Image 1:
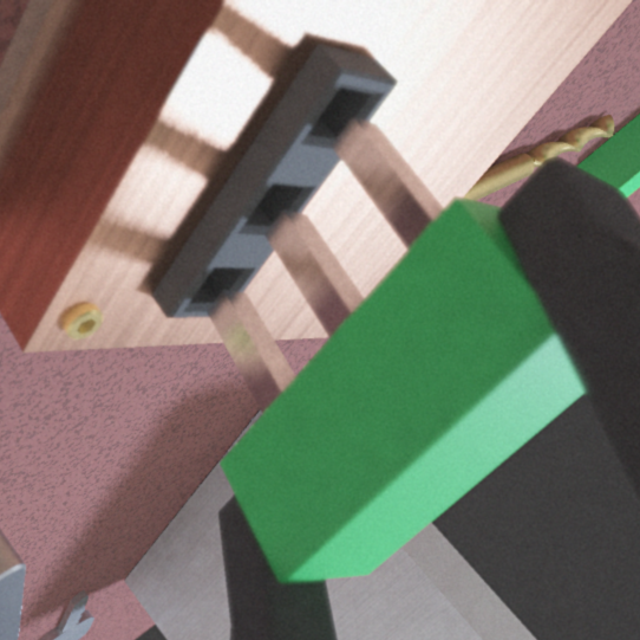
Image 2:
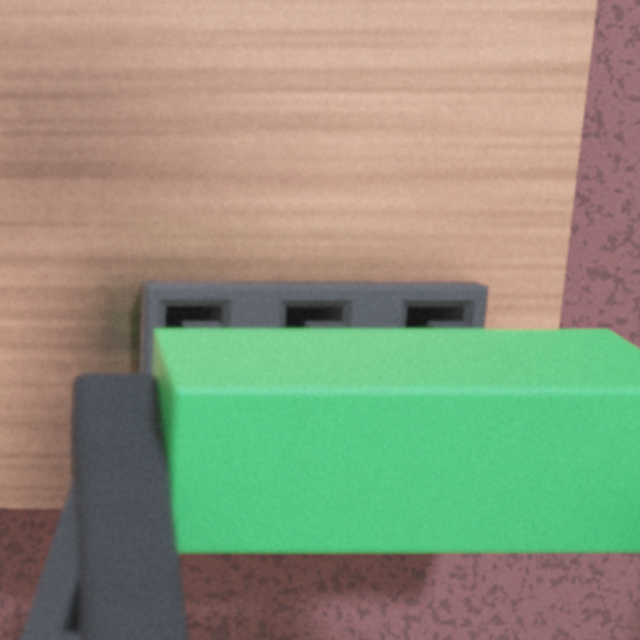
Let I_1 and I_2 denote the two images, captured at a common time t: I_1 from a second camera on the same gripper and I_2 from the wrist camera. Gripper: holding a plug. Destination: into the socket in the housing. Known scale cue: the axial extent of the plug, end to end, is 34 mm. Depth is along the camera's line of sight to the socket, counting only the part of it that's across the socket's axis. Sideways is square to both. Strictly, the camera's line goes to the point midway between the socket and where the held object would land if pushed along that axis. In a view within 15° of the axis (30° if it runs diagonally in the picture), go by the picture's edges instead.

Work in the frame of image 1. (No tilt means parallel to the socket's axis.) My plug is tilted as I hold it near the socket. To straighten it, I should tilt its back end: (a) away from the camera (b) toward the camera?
a
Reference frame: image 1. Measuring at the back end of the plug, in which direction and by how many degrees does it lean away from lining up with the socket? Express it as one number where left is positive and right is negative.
+4.7°
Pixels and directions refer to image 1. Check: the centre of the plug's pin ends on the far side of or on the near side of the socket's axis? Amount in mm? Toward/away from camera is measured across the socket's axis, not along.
0.1 mm to the far side
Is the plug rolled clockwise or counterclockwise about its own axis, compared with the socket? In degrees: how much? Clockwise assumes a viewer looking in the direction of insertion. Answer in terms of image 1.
0.0 deg
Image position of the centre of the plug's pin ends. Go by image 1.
(285, 224)
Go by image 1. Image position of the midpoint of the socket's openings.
(276, 210)
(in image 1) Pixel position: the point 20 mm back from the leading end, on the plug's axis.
(375, 361)
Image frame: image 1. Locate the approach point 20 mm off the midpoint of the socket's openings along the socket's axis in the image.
(385, 342)
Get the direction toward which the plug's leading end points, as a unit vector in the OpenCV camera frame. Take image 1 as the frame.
[-0.34, -0.78, 0.53]
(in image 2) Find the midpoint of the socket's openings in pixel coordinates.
(314, 335)
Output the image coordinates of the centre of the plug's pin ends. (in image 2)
(321, 339)
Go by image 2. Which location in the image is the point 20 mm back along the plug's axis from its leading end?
(376, 409)
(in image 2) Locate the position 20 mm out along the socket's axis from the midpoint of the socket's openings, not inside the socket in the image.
(365, 371)
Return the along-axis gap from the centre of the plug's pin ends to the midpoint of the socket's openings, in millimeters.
2.1
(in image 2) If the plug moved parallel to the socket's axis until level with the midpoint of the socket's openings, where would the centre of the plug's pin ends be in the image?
(317, 336)
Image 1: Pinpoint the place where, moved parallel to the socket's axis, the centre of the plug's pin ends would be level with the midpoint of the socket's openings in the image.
(275, 212)
